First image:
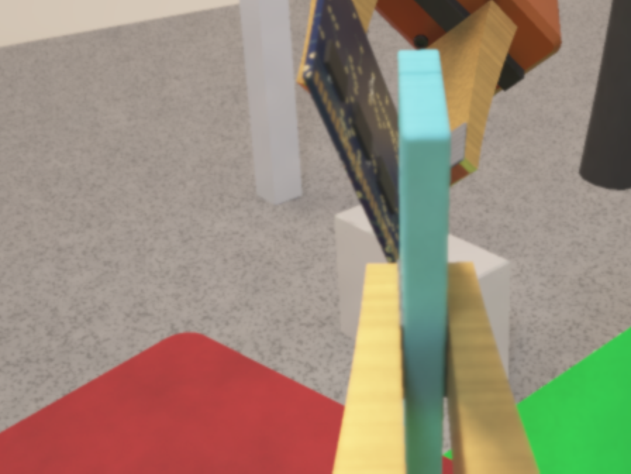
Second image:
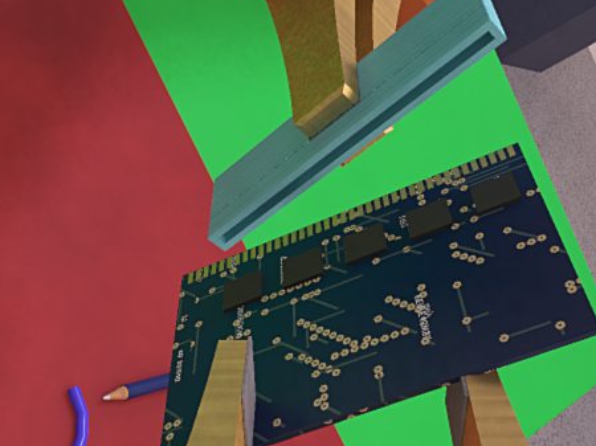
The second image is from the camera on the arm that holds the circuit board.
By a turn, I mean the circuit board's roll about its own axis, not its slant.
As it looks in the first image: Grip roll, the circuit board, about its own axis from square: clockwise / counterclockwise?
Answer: Clockwise

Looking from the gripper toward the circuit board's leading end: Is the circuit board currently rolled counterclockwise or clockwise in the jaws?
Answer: Counterclockwise

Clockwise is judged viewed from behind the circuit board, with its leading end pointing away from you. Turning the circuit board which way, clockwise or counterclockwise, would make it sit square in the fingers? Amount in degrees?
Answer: 25° clockwise
